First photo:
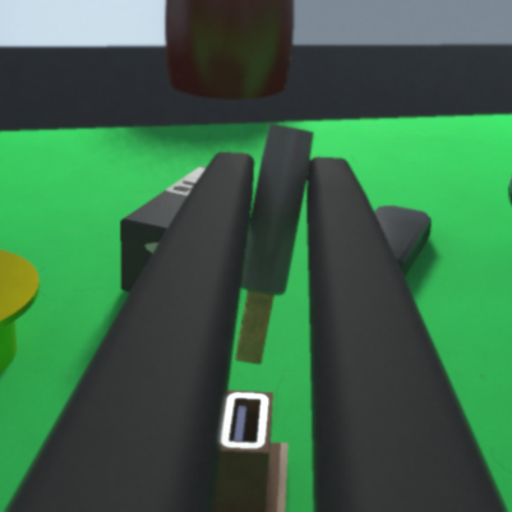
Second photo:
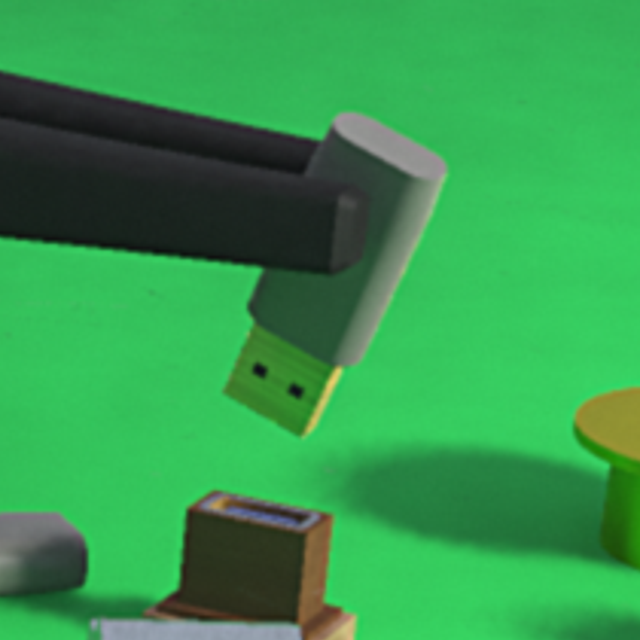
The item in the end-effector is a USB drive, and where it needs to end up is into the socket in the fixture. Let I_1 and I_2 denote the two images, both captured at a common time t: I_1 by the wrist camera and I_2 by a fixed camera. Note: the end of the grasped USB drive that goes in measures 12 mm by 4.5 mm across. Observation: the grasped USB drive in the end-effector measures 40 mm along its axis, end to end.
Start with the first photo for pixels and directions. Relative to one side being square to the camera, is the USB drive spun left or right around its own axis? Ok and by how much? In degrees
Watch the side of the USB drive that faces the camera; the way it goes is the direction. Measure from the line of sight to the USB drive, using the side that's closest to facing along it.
right, 1.6 degrees
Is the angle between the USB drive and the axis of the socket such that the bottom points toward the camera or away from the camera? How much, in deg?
toward, 20.1 degrees
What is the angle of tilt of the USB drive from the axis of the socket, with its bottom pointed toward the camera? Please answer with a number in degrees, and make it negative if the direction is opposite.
20.1
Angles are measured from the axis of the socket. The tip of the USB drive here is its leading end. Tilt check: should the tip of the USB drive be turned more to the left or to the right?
right
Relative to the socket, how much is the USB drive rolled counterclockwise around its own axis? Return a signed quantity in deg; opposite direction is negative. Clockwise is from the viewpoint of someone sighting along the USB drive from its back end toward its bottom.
1.1
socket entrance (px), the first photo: (245, 419)
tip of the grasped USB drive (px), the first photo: (248, 354)
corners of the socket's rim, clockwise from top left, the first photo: (234, 397), (262, 398), (257, 444), (227, 442)
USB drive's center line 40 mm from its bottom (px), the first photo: (291, 129)
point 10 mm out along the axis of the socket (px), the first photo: (247, 371)
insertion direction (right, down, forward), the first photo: [-0.06, 0.95, 0.31]
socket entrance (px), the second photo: (260, 511)
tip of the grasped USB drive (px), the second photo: (268, 410)
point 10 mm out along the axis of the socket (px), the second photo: (267, 437)
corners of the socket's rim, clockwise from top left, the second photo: (206, 507), (222, 496), (313, 515), (298, 526)
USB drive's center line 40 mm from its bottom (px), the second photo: (389, 146)
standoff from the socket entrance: 13.6 mm
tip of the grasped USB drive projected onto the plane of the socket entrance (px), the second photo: (257, 511)
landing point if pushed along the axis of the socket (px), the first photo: (245, 420)
